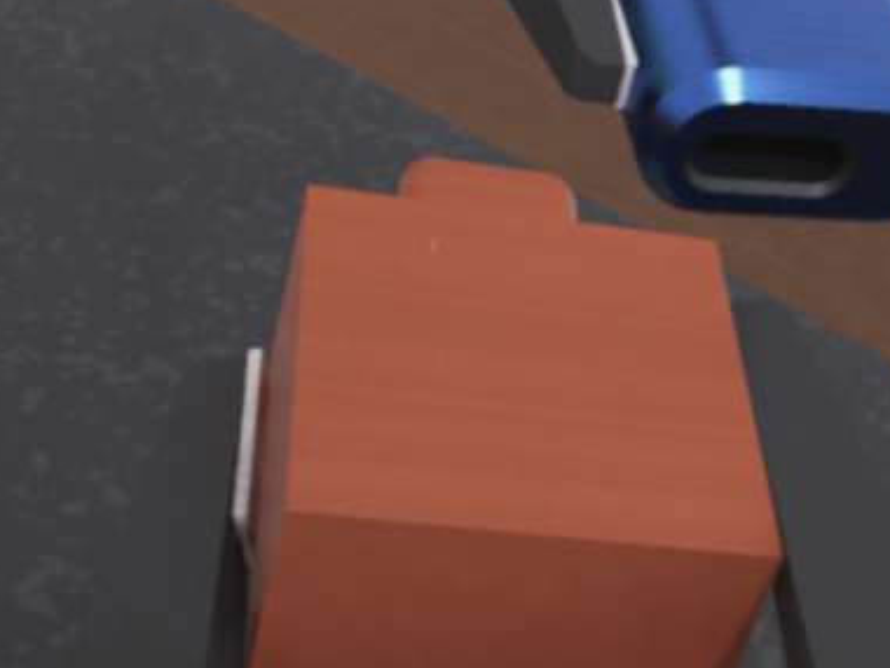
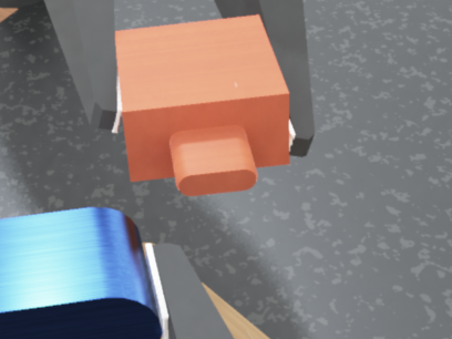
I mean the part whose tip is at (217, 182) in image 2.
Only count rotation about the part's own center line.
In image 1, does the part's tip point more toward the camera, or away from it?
Away

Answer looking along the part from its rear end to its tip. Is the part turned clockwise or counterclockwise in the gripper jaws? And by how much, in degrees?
Clockwise, 17 degrees

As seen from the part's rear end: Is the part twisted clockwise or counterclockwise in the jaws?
Clockwise

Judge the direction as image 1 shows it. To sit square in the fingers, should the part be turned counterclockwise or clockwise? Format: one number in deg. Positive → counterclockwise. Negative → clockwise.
17
